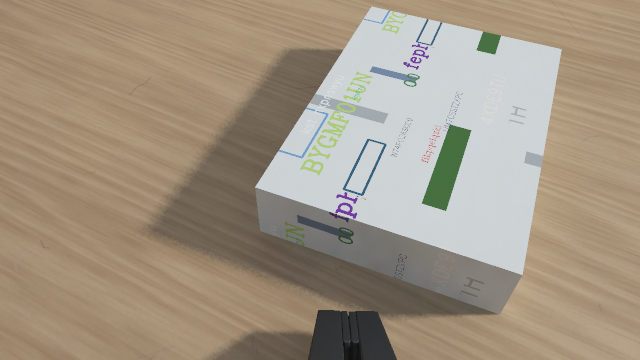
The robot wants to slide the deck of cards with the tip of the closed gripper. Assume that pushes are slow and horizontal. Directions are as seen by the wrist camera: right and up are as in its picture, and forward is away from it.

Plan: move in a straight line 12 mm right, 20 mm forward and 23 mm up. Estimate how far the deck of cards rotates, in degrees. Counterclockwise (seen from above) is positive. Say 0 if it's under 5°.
0
